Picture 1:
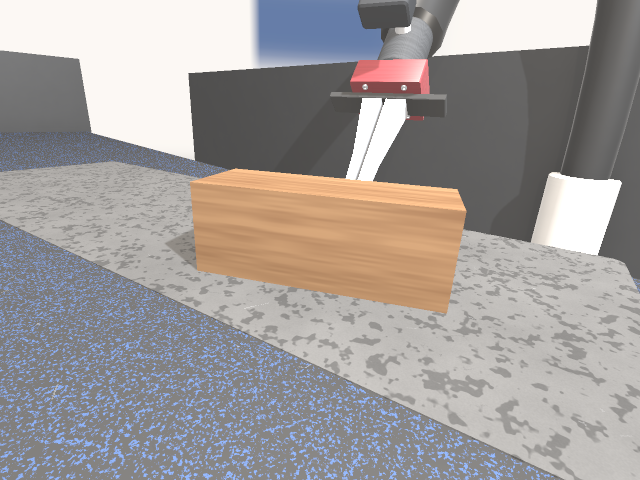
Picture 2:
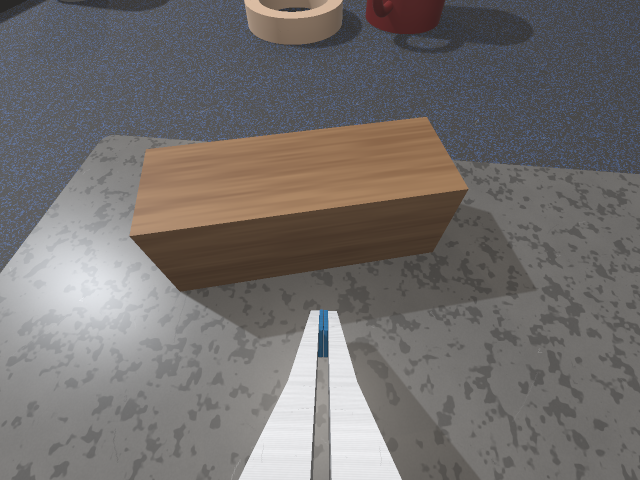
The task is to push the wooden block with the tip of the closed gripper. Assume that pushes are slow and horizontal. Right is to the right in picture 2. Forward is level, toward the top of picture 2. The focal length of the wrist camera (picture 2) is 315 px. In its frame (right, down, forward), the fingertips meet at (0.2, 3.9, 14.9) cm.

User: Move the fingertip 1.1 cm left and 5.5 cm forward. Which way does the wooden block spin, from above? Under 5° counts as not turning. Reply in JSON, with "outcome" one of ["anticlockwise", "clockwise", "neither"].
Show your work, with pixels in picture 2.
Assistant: The push goes from (323, 321) to (303, 227).
In picture 2, it goes mostly up.
The center of mass is at (302, 205). Projected to the push's height, it's at (303, 218).
The push's line passes through the center of mass.
Pushing up, through the center of mass, slides it with almost no turn.
Answer: {"outcome": "neither"}
